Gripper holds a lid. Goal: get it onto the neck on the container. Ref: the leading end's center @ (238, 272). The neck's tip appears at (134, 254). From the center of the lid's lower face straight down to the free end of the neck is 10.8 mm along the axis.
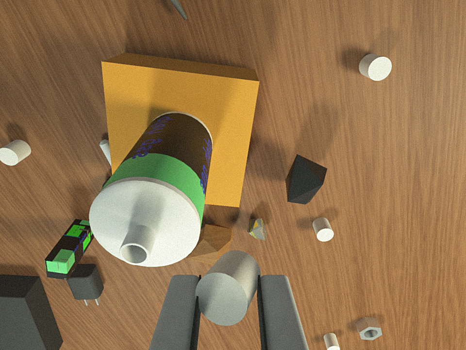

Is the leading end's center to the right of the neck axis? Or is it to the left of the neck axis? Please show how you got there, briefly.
Leading end at (238, 272), neck at (134, 254)
Gap along the axis ≈ 10.8 mm
Pushed straight on, it lands at (237, 249)
Its miss has a component of 100.8 px right
Scale that way ≈ 2.69 px/mm
Offset = 100.8 / 2.69 = 37.5 mm
=> right

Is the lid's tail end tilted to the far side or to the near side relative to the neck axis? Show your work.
If it were straight, the lid would be seen about 48° from end-on
It's seen about 30° from end-on
Its tail end leans 48 - 30 = 18° to the near side, so its leading end points to the far side
=> near side

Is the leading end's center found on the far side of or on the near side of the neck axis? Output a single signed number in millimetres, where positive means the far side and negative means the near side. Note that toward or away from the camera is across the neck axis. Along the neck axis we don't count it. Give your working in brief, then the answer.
Leading end at (238, 272), neck at (134, 254)
Gap along the axis ≈ 10.8 mm
Pushed straight on, it lands at (237, 249)
Its miss has a component of 21.8 px to the near side
Scale that way ≈ 1.97 px/mm
Offset = 21.8 / 1.97 = 11.1 mm
=> -11.1

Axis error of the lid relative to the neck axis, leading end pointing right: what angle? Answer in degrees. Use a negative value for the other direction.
22
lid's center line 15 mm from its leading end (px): (223, 295)
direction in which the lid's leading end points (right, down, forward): [0.31, -0.12, 0.94]
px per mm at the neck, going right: 2.7
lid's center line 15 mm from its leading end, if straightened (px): (239, 312)
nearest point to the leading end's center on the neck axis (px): (124, 277)
